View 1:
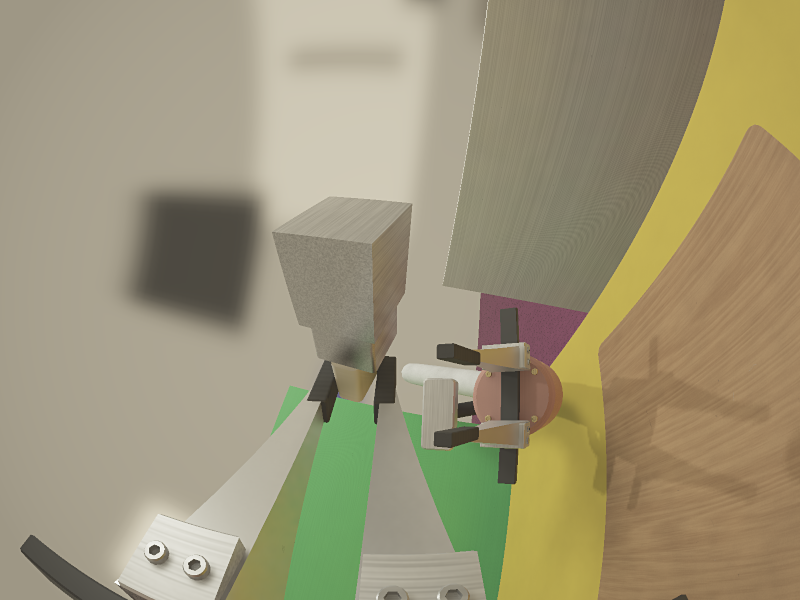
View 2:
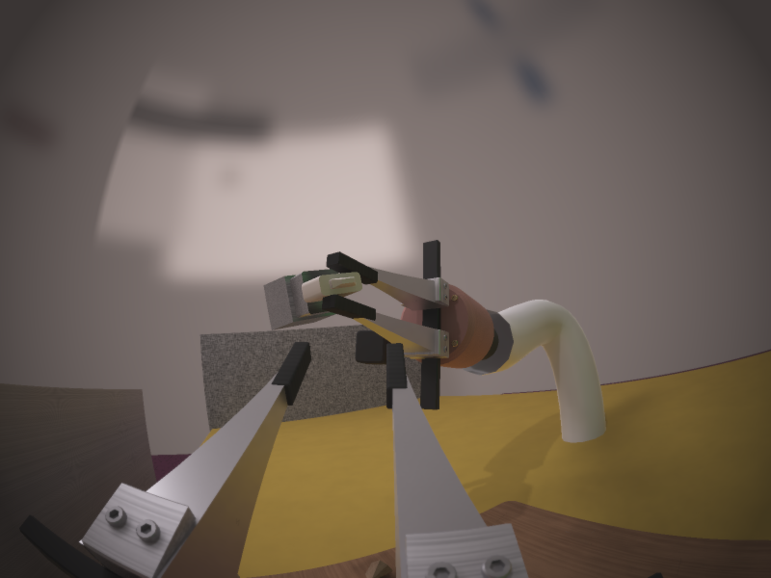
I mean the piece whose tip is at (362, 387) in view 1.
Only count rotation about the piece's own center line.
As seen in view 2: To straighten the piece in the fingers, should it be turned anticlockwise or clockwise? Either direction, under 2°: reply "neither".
Clockwise
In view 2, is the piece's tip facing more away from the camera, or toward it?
Toward
